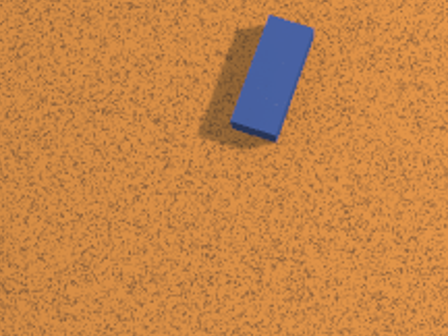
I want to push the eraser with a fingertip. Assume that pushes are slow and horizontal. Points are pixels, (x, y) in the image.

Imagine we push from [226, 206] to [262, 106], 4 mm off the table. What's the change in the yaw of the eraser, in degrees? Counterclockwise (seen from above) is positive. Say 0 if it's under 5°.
0

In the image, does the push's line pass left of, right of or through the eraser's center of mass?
Through it

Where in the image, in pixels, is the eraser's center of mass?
[272, 78]
